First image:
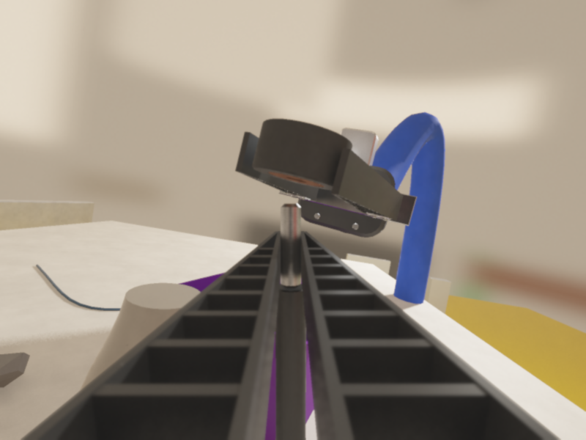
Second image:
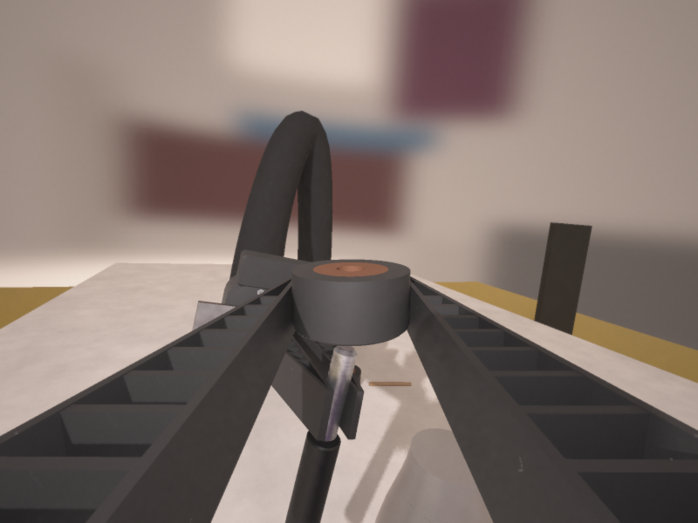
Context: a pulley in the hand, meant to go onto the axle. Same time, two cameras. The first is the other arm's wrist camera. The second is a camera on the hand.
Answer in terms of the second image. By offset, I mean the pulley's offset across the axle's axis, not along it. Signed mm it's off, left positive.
1 mm

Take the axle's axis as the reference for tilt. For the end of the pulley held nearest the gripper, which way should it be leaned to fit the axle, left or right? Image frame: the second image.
right

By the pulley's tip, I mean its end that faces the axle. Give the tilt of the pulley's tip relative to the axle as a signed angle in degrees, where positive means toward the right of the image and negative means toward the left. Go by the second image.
+14°

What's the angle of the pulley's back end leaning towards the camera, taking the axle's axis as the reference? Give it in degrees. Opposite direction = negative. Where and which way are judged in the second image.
5

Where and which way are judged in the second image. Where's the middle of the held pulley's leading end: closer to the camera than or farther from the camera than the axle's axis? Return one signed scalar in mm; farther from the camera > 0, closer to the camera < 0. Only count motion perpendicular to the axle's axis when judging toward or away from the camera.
-4

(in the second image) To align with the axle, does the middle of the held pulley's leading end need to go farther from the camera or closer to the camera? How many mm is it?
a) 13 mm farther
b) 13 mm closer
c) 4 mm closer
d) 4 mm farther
d
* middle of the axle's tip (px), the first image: (290, 203)
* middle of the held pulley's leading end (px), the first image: (296, 179)
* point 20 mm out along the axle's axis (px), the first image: (290, 157)
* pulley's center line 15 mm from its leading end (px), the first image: (304, 147)
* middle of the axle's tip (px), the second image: (346, 347)
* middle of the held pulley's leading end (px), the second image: (350, 322)
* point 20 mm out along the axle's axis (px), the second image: (359, 296)
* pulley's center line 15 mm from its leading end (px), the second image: (350, 281)
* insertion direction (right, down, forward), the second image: [-0.24, 0.97, 0.09]
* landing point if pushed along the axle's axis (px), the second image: (343, 350)
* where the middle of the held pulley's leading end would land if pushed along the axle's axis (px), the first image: (296, 203)
